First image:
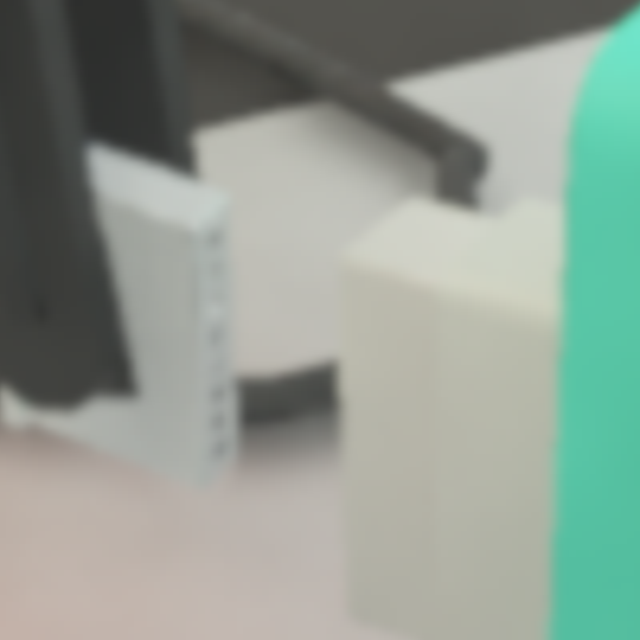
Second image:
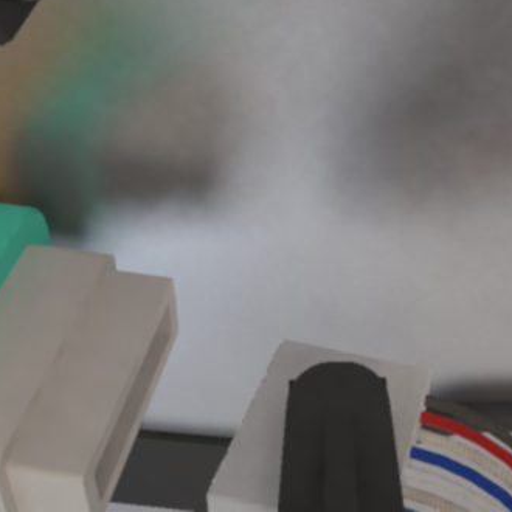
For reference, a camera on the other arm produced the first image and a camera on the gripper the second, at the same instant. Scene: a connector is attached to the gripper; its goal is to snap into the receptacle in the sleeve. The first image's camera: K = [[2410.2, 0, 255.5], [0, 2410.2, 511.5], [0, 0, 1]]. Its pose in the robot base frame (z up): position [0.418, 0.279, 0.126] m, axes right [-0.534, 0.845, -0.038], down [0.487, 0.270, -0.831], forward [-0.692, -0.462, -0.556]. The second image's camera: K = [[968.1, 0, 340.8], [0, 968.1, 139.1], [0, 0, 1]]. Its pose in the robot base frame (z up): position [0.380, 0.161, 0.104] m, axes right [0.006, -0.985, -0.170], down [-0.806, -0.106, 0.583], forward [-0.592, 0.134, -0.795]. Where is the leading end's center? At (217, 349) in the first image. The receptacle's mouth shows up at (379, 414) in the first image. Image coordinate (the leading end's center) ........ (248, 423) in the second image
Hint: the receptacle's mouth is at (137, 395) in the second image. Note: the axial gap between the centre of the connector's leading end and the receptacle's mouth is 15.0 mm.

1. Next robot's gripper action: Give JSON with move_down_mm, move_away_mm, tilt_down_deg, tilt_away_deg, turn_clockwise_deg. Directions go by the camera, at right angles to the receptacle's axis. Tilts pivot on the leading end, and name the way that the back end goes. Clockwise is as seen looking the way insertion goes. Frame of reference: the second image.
{"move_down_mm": -1.2, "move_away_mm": 1.0, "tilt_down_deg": -4, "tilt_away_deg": 4, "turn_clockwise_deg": -6}

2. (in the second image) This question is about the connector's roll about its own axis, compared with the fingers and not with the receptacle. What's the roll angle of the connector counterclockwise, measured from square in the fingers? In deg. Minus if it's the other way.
-9

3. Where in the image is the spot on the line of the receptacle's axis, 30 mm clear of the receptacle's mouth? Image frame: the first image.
(69, 320)

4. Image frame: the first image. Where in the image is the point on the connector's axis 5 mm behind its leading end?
(165, 329)

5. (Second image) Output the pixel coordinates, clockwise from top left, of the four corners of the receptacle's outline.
(168, 302), (172, 332), (100, 504), (93, 473)

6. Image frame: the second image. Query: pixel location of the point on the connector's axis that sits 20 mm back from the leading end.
(405, 460)

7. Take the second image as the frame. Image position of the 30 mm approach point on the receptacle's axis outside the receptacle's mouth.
(368, 432)

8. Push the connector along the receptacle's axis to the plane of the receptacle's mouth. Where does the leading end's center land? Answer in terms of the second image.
(132, 405)

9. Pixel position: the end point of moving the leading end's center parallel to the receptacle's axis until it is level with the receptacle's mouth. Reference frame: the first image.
(379, 397)

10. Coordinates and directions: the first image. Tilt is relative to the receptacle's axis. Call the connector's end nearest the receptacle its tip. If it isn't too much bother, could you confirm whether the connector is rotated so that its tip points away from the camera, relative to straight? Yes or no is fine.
Yes

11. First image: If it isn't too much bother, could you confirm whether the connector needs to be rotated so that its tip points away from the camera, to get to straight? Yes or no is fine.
No
